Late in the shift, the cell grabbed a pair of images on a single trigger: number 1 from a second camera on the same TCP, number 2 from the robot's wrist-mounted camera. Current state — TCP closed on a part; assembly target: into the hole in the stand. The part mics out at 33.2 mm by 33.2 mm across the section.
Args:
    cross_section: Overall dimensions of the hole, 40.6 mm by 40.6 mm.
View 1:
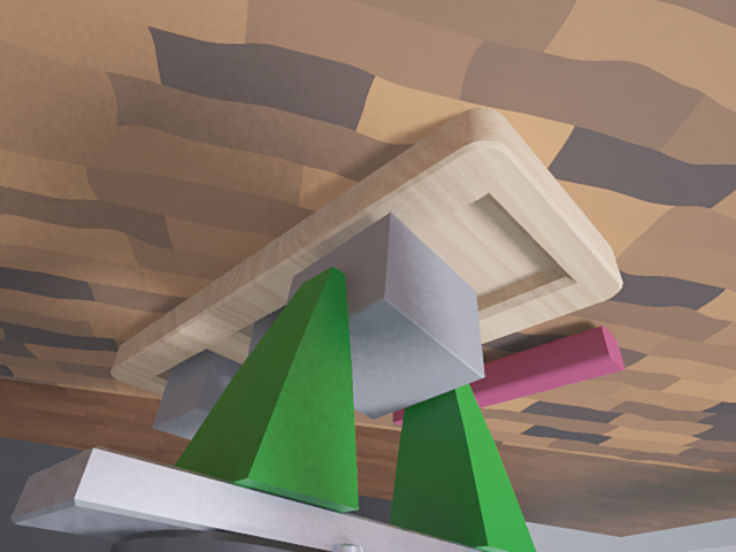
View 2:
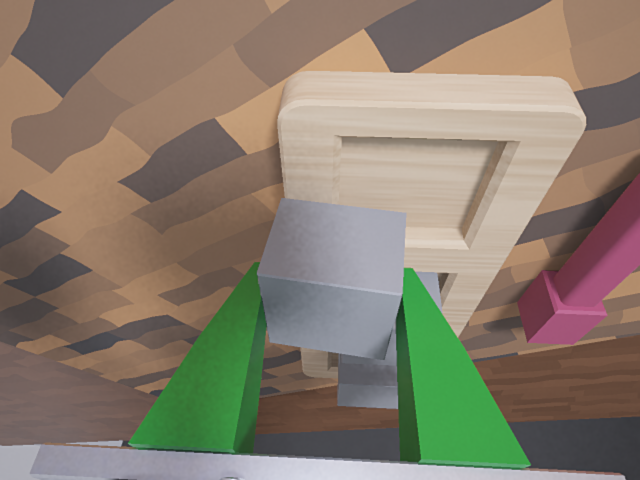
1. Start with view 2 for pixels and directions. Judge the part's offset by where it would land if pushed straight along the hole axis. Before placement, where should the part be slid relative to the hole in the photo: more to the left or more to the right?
It should be slid more to the right.

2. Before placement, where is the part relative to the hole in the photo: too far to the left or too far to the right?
It's too far to the left.

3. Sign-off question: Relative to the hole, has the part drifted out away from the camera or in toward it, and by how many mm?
Out away from the camera, 9 mm

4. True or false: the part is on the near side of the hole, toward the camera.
False

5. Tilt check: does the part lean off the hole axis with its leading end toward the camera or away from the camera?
Away

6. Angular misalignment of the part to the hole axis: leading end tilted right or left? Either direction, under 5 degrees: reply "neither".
Right

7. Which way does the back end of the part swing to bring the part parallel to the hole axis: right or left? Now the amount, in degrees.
Right, 6 degrees

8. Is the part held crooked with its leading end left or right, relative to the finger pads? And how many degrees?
Right, 7 degrees

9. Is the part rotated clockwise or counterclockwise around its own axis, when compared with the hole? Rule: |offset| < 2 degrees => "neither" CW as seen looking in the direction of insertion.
neither
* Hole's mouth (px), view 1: [462, 276]
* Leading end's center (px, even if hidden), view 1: [384, 283]
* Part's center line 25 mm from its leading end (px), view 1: [378, 364]
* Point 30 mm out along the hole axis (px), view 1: [471, 377]
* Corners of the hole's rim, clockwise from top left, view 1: [358, 270], [486, 201], [567, 282], [446, 329]
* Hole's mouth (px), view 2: [411, 200]
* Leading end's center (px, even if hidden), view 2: [340, 244]
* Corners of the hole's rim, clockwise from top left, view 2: [341, 142], [509, 147], [464, 245], [337, 241]
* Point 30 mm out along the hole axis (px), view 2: [420, 294]
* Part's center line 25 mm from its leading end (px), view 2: [327, 318]
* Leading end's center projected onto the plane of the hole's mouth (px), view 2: [341, 223]
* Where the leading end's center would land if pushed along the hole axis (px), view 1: [385, 259]

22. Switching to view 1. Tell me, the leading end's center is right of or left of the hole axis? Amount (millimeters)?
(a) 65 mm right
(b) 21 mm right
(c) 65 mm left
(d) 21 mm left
d

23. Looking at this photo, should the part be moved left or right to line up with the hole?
It should be moved right.
